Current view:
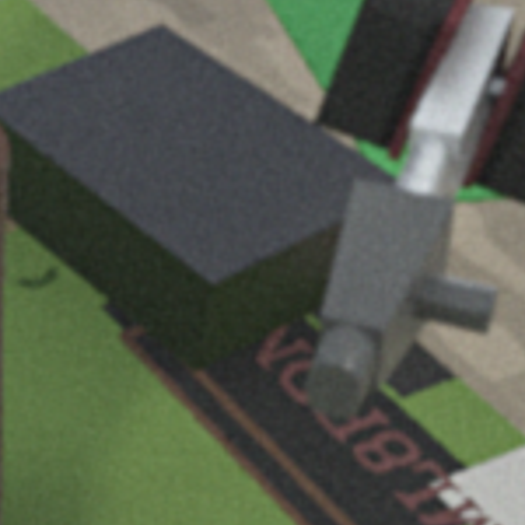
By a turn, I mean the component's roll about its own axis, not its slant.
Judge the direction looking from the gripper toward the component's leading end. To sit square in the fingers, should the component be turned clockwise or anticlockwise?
anticlockwise
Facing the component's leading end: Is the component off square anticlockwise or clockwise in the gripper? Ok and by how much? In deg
13 degrees anticlockwise
